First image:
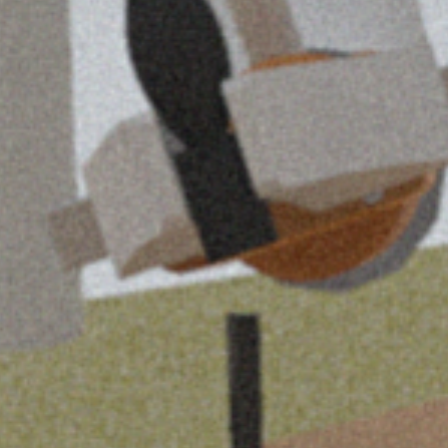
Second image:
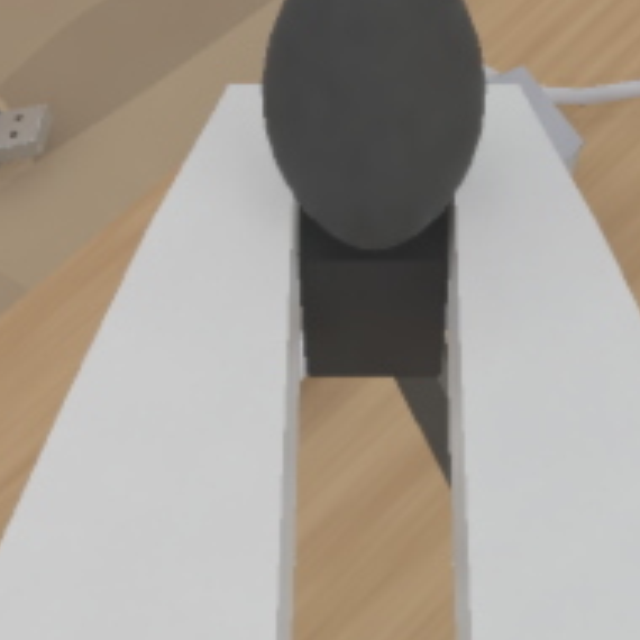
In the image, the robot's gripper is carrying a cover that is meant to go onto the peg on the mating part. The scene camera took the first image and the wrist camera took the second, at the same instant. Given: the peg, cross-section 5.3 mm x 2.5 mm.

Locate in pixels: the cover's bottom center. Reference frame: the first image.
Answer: (244, 253)
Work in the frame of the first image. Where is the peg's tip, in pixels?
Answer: (243, 314)
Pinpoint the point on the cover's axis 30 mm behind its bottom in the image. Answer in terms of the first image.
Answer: (182, 65)
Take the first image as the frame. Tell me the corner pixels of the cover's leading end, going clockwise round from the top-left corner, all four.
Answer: (207, 265), (274, 242), (280, 241), (214, 263)
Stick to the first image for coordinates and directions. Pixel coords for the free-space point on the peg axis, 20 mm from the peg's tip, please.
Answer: (239, 183)
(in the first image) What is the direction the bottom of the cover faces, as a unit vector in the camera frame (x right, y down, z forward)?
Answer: [0.32, 0.92, 0.21]
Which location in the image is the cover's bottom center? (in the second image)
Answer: (373, 332)
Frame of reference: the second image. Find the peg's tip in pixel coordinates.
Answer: (400, 319)
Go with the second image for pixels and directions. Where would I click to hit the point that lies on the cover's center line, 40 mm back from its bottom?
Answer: (373, 20)
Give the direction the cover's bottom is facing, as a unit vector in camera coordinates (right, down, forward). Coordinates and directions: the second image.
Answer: [0.00, 0.63, 0.78]
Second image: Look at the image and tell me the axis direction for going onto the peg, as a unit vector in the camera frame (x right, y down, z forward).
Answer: [0.31, 0.72, 0.62]
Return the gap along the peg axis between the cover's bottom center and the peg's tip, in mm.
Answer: 8.0 mm
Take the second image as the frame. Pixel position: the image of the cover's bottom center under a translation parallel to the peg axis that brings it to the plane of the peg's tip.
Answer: (402, 389)
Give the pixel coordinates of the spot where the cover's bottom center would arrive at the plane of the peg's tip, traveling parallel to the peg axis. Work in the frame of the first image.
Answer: (245, 303)
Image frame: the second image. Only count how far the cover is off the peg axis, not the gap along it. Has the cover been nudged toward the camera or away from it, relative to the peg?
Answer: Toward it
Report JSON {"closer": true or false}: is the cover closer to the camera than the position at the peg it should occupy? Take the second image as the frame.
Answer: {"closer": true}
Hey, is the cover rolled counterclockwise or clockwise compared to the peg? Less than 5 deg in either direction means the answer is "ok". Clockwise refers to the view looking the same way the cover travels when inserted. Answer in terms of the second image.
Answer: ok
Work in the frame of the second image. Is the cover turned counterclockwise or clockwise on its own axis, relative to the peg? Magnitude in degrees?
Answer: 0.0 deg
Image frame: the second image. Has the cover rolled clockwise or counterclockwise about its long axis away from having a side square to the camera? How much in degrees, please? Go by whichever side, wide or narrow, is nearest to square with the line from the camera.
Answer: 0.0 deg
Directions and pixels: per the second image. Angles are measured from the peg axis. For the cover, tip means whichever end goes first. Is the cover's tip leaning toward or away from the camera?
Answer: It's leaning away from the camera.
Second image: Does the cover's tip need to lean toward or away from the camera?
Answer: It needs to lean toward the camera.
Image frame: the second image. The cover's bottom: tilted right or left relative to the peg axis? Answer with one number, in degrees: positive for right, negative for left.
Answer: -13.3
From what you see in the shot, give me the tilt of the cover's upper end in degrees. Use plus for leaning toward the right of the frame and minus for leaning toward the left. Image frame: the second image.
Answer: 13.3°
